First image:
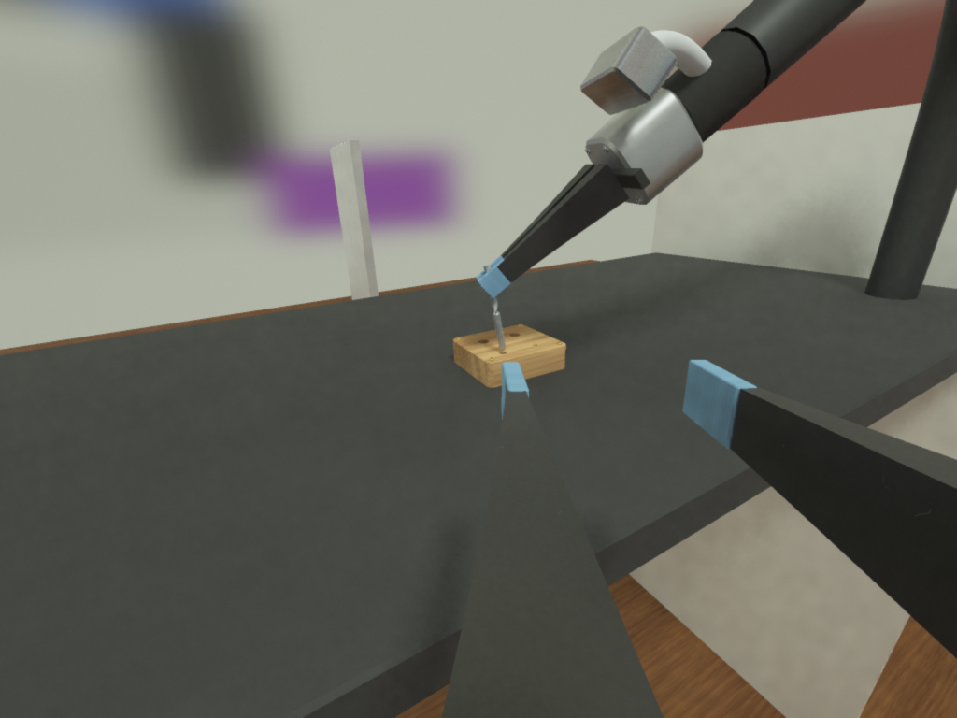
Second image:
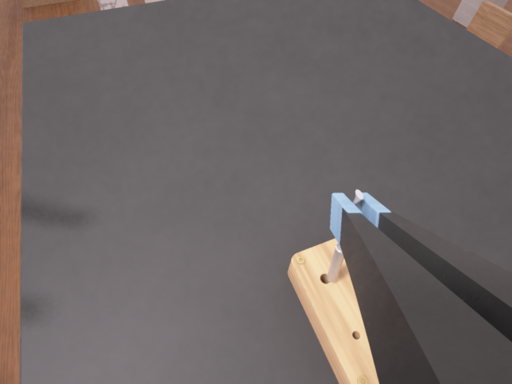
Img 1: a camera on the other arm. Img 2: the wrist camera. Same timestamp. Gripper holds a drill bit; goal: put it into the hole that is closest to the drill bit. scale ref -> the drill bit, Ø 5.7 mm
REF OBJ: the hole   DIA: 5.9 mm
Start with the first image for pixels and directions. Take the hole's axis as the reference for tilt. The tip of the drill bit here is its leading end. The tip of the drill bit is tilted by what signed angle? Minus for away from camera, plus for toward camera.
-4°

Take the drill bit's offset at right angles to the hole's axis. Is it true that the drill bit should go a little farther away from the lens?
No

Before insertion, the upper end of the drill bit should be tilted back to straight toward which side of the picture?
Right

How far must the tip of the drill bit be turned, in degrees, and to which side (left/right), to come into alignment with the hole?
9 degrees, left

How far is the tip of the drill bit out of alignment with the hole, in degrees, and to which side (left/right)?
9 degrees, right
